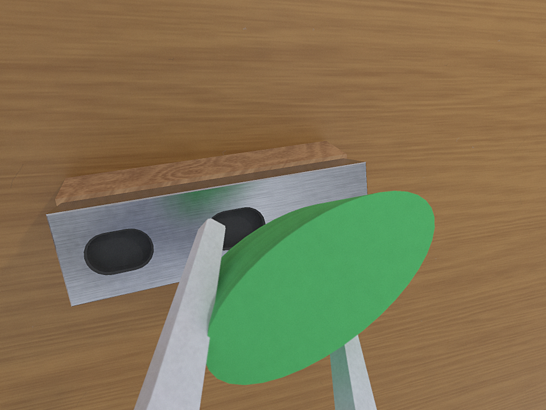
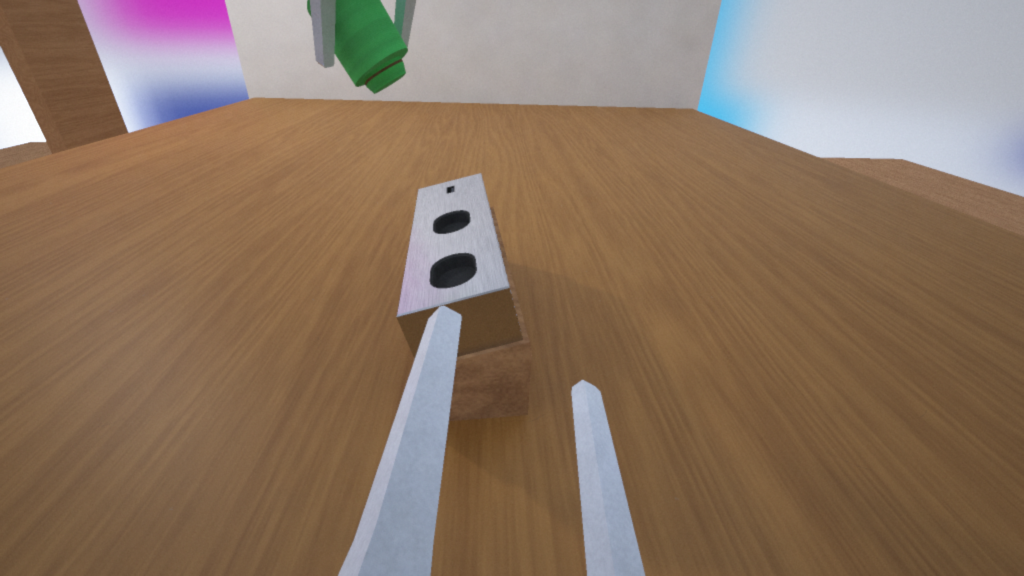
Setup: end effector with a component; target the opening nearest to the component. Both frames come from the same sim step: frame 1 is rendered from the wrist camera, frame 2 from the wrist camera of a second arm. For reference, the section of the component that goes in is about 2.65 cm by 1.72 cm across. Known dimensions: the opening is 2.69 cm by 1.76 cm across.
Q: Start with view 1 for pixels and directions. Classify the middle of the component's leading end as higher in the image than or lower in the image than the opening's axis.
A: higher
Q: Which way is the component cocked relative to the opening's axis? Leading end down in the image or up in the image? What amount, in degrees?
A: 16° down
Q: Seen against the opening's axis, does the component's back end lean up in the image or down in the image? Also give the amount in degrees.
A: 16° up
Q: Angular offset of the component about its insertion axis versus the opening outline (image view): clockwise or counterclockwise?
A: counterclockwise
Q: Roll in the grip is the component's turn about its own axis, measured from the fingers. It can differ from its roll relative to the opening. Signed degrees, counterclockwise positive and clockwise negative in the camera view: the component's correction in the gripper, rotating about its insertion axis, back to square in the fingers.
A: 33°
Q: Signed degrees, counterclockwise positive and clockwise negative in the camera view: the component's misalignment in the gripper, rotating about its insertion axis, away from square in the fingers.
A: -33°
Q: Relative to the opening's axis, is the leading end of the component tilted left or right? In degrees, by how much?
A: 3° left
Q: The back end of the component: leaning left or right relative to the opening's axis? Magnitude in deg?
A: 3° right
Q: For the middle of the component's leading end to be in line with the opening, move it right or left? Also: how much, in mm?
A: 1.9 mm right
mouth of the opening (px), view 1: [236, 228]
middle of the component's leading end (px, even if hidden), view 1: [273, 264]
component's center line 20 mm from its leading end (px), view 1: [300, 270]
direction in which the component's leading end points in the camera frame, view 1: [-0.33, 0.07, 0.94]
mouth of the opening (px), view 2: [451, 221]
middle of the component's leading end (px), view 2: [389, 83]
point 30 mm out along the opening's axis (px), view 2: [433, 164]
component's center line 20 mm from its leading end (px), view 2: [361, 36]
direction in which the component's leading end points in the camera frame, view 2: [0.47, 0.77, 0.42]
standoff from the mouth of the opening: 67.7 mm
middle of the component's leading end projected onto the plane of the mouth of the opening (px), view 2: [437, 226]
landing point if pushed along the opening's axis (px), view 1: [232, 214]
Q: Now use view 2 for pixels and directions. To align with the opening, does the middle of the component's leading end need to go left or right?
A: right
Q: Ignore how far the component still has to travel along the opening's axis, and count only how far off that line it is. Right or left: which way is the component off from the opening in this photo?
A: It's off to the left.
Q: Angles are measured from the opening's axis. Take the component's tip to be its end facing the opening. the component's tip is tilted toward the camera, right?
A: yes
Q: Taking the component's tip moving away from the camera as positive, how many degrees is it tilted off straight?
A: -7°
